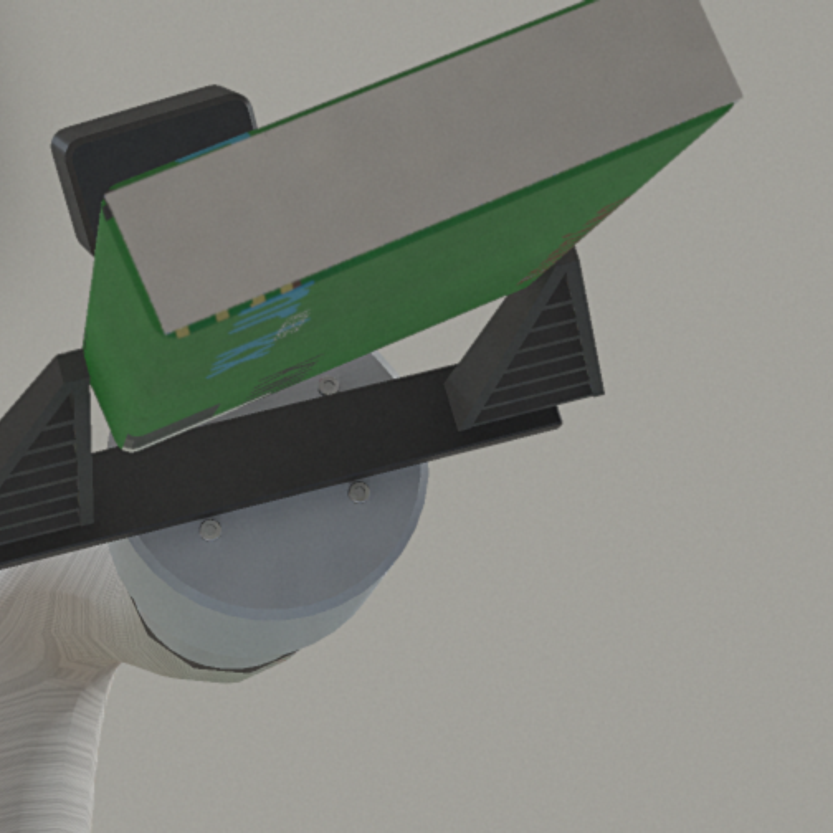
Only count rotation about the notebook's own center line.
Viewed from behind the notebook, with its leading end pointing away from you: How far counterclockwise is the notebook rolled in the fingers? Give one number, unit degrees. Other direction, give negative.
-9

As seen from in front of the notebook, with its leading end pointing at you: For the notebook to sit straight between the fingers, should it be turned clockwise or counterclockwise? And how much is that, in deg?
9° clockwise

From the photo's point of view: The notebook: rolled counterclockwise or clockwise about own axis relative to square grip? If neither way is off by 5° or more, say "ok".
Counterclockwise
